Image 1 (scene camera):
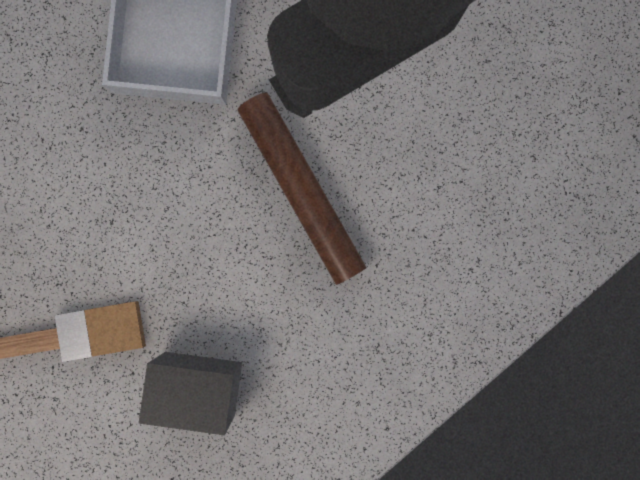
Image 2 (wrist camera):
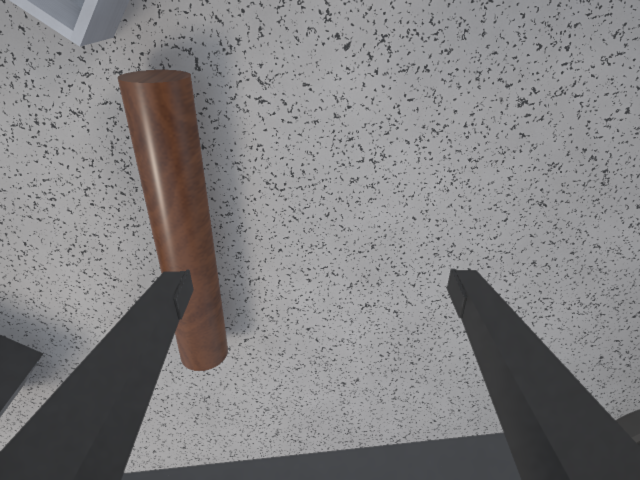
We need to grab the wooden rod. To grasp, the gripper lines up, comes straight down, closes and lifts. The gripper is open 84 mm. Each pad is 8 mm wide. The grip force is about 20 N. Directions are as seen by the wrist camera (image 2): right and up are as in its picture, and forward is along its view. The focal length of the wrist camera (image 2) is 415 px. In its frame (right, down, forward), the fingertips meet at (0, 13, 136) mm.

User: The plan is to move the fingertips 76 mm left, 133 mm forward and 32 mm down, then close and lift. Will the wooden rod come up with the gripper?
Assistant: Yes

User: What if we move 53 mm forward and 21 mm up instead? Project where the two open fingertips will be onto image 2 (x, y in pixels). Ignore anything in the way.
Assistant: (227, 223) and (412, 222)

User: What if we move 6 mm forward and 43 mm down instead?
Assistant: (197, 405) and (443, 404)
